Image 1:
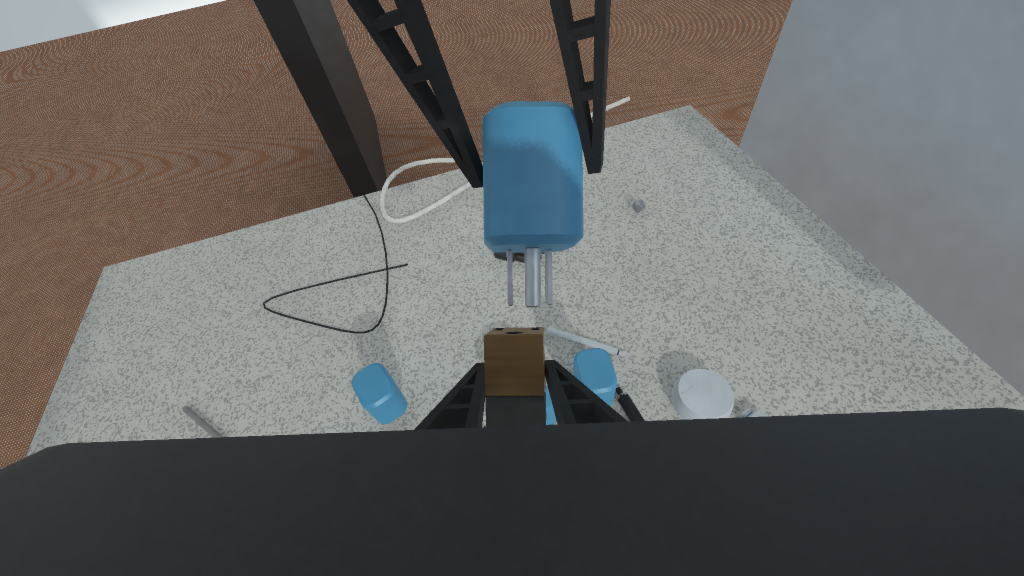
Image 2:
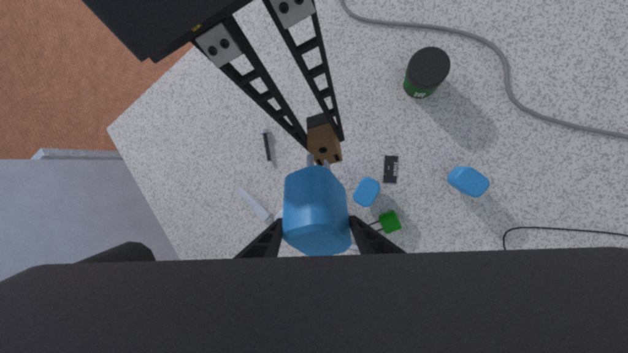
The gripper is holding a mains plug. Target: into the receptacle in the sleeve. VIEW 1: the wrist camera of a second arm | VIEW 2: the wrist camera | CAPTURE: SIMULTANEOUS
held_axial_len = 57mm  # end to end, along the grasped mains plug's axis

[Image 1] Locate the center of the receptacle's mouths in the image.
[515, 330]

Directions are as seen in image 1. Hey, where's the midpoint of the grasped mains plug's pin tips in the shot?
[531, 305]

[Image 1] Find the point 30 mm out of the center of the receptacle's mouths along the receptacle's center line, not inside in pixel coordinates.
[513, 240]

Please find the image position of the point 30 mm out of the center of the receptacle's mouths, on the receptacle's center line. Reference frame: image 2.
[329, 192]

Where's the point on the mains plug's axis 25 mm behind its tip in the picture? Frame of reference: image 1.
[530, 226]

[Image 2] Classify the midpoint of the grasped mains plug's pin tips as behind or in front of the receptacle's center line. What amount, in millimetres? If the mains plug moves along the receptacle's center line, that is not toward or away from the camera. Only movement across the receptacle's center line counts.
5.7 mm in front

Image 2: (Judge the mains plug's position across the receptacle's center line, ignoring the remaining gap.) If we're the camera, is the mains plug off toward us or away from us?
toward us

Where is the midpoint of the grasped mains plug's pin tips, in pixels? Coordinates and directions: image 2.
[314, 160]

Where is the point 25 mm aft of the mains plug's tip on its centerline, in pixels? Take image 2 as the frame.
[316, 193]

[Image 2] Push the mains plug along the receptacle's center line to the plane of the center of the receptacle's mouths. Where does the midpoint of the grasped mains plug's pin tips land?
[314, 150]

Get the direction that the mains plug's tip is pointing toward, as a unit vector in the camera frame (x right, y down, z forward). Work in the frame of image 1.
[0.01, 1.00, 0.01]

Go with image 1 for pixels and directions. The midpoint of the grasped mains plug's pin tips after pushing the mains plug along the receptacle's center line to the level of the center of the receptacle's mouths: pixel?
[531, 333]

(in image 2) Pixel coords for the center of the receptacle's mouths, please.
[325, 155]

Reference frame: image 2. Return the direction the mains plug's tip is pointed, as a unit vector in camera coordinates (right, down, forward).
[-0.02, -0.80, 0.60]

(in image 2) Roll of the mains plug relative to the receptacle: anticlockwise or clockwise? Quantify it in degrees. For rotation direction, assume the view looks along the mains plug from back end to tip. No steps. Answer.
8.6° anticlockwise

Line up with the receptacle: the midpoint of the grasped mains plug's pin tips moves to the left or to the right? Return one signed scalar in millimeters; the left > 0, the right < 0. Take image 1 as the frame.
5.2

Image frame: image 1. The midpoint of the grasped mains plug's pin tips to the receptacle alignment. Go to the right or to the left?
Left
